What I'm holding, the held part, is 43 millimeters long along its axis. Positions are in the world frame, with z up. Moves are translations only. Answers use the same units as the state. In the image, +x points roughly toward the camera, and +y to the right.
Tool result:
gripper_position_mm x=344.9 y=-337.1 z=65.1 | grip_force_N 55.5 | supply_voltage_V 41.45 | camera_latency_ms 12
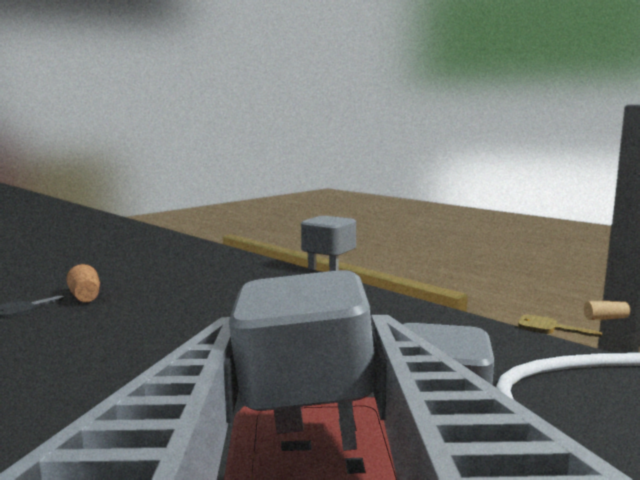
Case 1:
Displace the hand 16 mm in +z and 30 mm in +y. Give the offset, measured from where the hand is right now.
x=0.0 y=30.0 z=16.0
